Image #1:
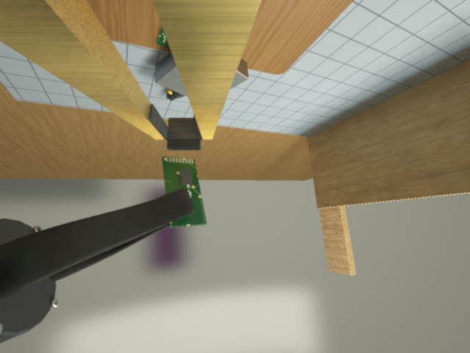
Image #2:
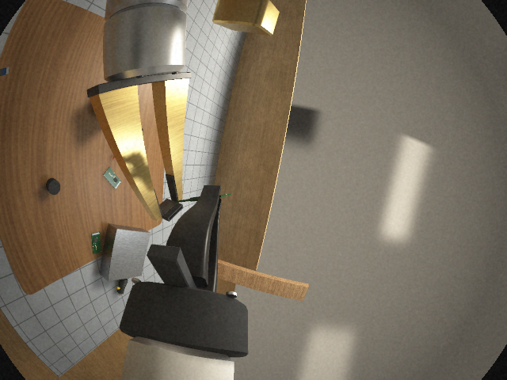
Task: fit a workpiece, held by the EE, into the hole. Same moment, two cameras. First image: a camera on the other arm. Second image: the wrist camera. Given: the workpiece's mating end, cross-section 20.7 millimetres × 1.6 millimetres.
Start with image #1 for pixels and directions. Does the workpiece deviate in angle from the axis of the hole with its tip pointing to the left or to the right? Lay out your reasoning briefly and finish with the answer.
Tip at [178, 158]
30 mm back along its center line: [185, 200]
If it were straight, that would be at [176, 205]
The difference has a component of 8.3 px to the right
At about 1.73 px/mm, that's 8.3 / 1.73 = 4.8 mm
Its rear end leans asin(4.8 / 30) = 9° that way, so its tip points to the left
Answer: left

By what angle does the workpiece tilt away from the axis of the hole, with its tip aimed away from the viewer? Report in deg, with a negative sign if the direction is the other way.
19

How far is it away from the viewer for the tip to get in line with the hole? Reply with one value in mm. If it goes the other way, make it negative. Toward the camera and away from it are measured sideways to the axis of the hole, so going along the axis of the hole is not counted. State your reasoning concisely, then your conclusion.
Image #1: tip at [178, 158], hole at [184, 149]
Image #2: tip at [182, 200], hole at [175, 212]
Let g be the gap along the axis, d the offset away from image #1's camera, and s the offset to the right in image #1
s ≈ -3.3 mm
In image #1 it looks 5.8 mm out along the axis: 0.95 g + 0.31 d = 5.8
In image #2 it looks -12.6 mm across the axis (down is positive): 0.78 d - 0.63 s = -12.6
Solving: g = 12.2 mm, d = -18.8 mm
Answer: 18.8

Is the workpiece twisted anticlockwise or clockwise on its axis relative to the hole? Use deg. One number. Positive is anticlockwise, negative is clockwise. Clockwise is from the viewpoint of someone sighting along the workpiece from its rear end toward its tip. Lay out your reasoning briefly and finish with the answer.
Across its tip, its midline runs from [162, 156] to [194, 159]
Matched to the hole, that would run from [162, 161] to [194, 154]
So it's rolled about 29° clockwise
Answer: -29

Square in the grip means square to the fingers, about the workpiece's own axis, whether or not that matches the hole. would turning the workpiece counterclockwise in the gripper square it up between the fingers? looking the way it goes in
yes

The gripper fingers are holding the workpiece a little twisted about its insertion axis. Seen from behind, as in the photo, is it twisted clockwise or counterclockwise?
Clockwise

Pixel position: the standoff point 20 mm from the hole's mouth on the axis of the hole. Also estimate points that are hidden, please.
[183, 176]

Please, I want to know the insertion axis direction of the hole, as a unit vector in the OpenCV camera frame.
[-0.01, -0.98, 0.20]

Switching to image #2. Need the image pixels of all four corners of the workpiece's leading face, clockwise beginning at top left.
[175, 200], [188, 198], [188, 200], [175, 202]

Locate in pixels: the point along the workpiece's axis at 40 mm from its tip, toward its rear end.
[221, 196]

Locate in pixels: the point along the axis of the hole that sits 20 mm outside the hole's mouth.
[191, 219]

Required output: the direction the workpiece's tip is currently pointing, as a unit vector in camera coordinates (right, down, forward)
[-0.97, 0.12, 0.23]

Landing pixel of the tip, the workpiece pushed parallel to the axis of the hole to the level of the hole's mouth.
[172, 197]

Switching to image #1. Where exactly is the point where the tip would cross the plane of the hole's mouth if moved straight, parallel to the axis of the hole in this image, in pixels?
[179, 139]
